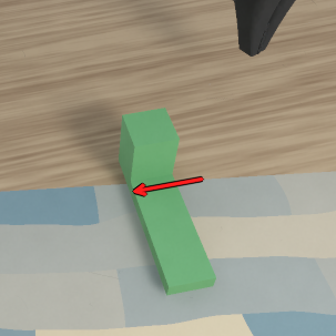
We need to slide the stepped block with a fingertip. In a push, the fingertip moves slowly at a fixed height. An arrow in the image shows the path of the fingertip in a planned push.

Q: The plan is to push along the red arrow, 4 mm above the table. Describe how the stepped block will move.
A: It slides, and turns counterclockwise by about 25° (seen from above).
